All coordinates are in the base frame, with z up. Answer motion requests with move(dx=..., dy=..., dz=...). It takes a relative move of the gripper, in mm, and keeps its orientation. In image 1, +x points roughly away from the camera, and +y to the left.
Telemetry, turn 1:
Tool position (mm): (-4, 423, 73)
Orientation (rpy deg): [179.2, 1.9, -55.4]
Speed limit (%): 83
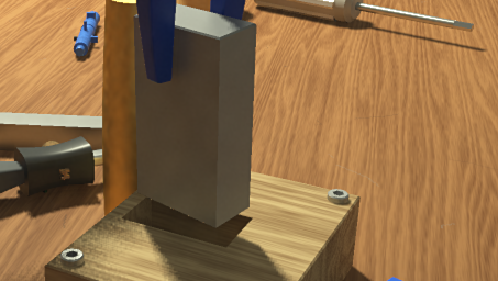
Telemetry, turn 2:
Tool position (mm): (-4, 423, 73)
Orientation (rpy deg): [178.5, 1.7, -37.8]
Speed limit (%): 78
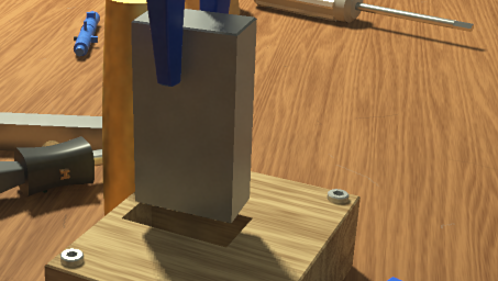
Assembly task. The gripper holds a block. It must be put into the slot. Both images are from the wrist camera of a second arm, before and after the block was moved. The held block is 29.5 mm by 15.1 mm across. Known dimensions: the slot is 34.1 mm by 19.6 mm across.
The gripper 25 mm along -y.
move(dx=0, dy=-25, dz=0)
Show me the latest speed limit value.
78%
